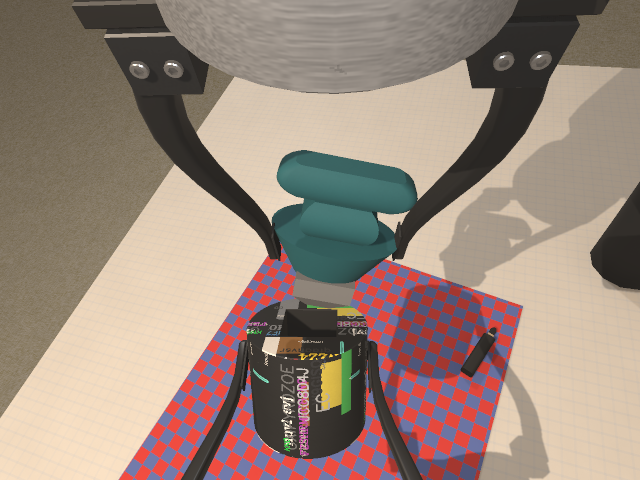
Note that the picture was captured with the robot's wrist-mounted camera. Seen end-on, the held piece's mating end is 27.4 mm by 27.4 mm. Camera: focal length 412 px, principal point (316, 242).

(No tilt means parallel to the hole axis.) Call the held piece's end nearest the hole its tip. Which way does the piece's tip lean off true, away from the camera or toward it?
Away

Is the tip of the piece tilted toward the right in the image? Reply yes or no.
no

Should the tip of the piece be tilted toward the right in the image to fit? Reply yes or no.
yes

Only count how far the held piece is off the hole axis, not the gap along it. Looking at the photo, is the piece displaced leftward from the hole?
No

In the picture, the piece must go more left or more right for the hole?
More left
